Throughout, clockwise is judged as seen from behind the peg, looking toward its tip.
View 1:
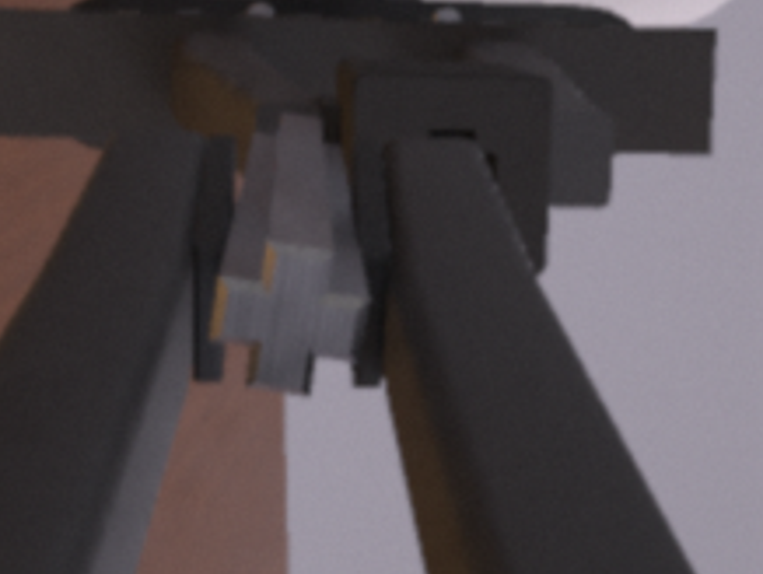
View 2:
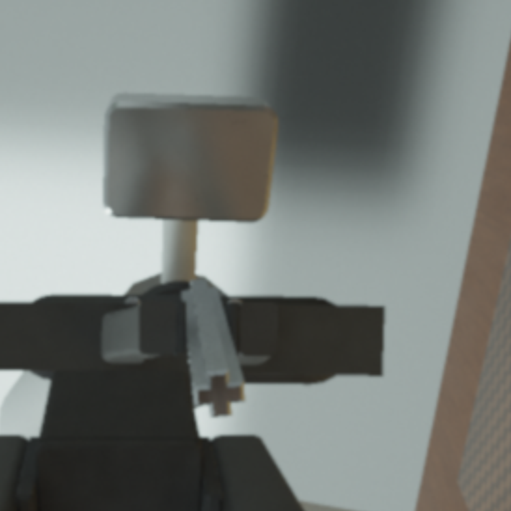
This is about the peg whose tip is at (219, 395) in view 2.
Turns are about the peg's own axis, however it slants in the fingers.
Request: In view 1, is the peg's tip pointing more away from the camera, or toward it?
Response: away

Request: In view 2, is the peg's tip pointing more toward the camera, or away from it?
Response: toward

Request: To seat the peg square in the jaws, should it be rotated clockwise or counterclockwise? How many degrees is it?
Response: 7 degrees counterclockwise
